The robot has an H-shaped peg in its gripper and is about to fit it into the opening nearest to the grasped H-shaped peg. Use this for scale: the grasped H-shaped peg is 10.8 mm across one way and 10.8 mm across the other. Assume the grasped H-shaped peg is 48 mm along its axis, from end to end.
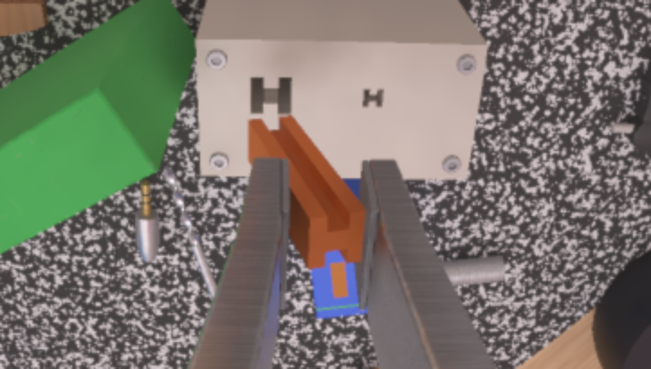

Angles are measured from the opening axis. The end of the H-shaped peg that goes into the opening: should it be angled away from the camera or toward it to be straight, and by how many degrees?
Toward the camera, 7°
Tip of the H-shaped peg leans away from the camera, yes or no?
Yes
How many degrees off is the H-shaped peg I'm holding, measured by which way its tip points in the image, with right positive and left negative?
-15°
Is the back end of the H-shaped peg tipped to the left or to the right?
right
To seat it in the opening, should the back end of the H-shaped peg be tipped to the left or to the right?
left
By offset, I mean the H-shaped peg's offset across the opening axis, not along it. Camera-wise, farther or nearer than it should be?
Nearer
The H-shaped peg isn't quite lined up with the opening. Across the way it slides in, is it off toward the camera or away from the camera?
toward
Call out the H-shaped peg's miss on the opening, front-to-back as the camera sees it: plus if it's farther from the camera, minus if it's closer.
-2.2 mm
